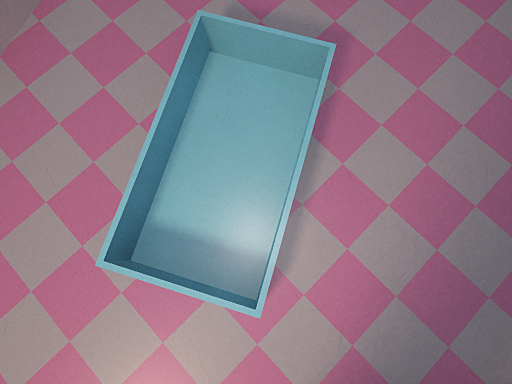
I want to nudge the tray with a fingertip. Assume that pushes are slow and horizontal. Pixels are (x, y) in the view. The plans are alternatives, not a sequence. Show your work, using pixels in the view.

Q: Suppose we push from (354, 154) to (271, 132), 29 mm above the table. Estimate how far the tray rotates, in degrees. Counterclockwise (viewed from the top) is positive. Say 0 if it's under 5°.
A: Center of mass: (229, 159)
Looking along the push, its line passes 25 mm right of the center of mass.
Pushing on the right turns it counterclockwise.
Answer: 10

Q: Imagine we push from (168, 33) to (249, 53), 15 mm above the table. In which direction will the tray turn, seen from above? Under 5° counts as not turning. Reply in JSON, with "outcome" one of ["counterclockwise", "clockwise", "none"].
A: Center of mass: (229, 159)
Looking along the push, its line passes 95 mm left of the center of mass.
Pushing on the left turns it clockwise.
Answer: {"outcome": "clockwise"}

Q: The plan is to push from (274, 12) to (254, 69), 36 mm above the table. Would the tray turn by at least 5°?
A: Center of mass: (229, 159)
Looking along the push, its line passes 1 mm left of the center of mass.
That leaves almost no lever to turn it.
Answer: No.
